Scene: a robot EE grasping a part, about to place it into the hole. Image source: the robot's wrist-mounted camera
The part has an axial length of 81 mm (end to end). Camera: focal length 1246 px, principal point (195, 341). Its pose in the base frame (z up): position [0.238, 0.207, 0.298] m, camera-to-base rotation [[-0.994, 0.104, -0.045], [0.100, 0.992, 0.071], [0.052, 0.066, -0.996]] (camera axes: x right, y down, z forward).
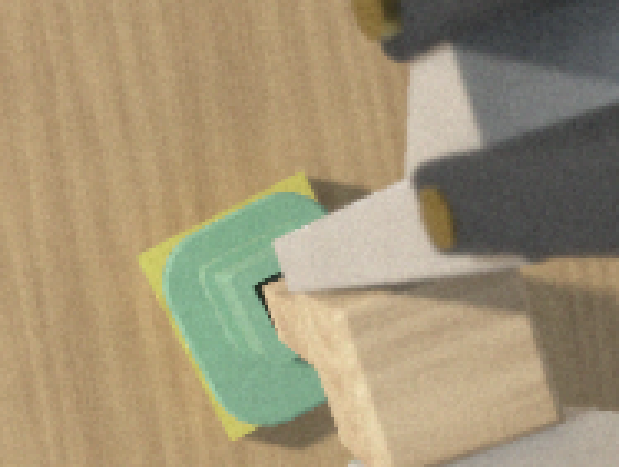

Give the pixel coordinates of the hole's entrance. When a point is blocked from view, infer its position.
(307, 294)

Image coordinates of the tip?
(308, 299)

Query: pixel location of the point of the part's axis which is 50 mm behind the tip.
(378, 332)

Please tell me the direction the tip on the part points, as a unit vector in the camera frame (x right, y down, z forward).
[-0.08, -0.11, 0.99]

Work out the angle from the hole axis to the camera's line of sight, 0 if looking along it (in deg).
8°

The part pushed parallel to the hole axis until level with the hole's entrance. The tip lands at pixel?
(301, 297)

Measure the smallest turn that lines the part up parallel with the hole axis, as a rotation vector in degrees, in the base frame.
[3, 1, 0]

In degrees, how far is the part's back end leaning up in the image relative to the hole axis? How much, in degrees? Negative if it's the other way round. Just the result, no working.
-3

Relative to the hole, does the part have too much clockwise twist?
Yes.

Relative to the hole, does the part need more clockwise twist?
No.

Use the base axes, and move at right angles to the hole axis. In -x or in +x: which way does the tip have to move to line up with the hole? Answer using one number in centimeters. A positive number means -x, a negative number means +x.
0.10

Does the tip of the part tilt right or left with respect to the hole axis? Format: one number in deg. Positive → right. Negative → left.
-1
